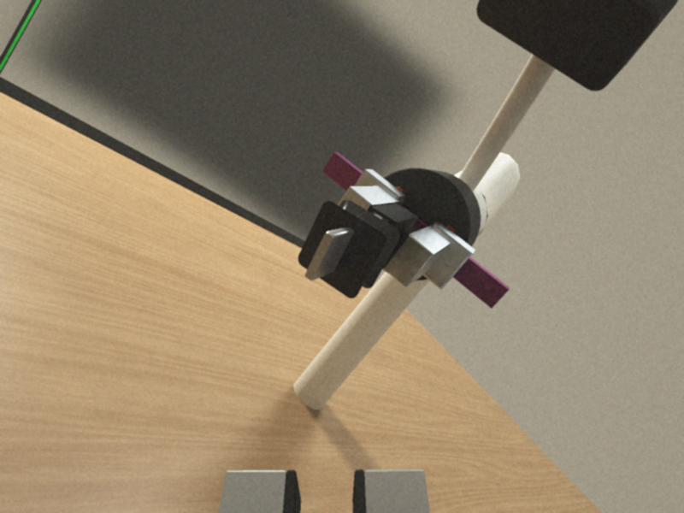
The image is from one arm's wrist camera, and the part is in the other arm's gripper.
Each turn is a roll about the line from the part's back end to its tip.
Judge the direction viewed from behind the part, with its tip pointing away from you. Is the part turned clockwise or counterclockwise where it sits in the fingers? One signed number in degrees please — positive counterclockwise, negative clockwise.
-8
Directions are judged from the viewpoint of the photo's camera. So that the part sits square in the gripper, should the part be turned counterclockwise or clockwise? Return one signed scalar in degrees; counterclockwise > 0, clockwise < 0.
-8
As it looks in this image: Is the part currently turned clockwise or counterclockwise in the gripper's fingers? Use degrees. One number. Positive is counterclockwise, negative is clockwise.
8
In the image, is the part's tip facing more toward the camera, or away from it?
Toward
